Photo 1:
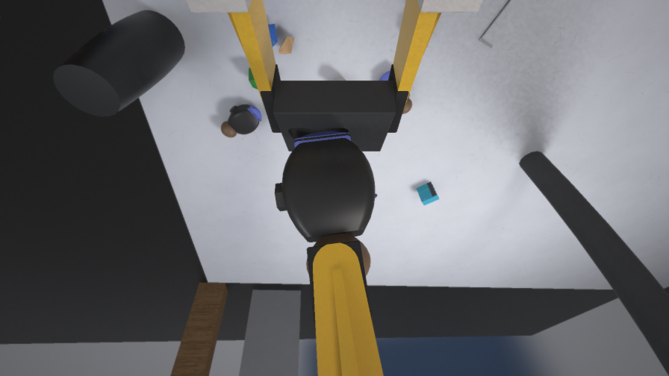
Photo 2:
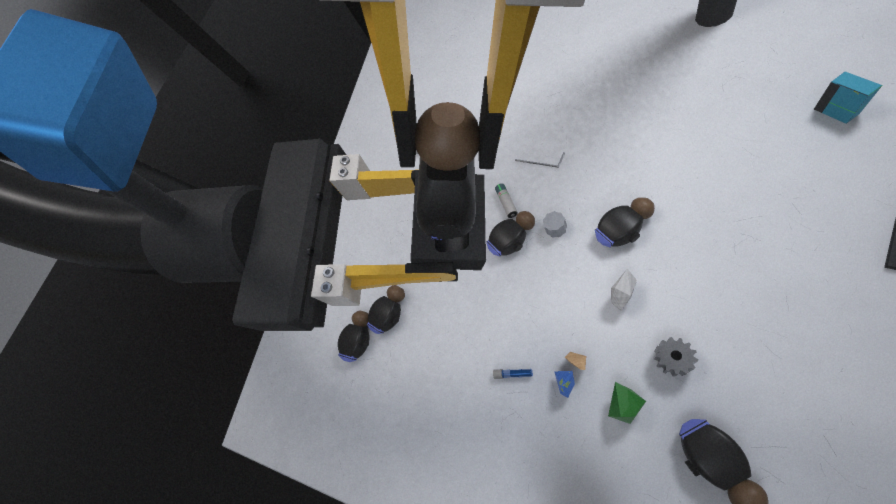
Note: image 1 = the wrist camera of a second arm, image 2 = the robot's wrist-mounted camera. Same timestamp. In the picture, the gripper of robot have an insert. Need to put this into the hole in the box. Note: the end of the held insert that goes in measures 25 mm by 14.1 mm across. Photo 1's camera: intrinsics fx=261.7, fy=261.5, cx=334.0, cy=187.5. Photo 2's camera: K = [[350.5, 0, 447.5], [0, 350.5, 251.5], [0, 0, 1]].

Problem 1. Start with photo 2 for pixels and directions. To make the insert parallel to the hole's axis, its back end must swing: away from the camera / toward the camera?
Toward

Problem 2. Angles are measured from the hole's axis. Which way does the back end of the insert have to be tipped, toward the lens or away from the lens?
Toward the lens

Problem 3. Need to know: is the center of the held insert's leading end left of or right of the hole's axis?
Left

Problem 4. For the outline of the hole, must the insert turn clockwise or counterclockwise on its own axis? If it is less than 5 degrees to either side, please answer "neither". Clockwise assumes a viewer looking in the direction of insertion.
neither

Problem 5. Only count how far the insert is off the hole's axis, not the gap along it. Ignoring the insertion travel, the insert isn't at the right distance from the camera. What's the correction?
Bring it closer to the camera.

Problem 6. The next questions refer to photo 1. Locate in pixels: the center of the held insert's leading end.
(321, 135)

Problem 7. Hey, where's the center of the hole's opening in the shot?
(319, 136)

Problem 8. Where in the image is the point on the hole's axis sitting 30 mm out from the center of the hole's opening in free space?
(318, 196)

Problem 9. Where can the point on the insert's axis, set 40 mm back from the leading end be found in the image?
(332, 217)

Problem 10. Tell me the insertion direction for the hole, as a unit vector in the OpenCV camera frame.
[0.00, -0.96, 0.28]

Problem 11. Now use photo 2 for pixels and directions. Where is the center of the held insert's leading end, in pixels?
(445, 223)

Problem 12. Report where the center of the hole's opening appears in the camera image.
(452, 226)

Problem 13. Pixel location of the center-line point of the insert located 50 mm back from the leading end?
(447, 153)

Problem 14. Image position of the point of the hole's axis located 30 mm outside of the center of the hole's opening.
(457, 198)

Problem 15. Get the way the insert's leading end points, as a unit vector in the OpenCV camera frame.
[-0.02, 0.47, 0.88]

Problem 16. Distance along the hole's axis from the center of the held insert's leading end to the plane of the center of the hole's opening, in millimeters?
1 mm

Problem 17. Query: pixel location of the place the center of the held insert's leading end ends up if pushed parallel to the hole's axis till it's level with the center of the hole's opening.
(445, 224)

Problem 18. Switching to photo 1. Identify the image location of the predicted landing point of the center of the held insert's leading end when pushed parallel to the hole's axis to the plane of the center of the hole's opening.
(321, 133)

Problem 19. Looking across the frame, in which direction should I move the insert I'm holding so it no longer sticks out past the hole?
To the left.

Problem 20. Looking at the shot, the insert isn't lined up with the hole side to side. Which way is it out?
Right

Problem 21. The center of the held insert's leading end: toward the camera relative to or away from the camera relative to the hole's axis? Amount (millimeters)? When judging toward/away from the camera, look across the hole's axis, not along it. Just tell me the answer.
Toward, 3 mm

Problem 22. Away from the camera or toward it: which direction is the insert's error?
Toward the camera.
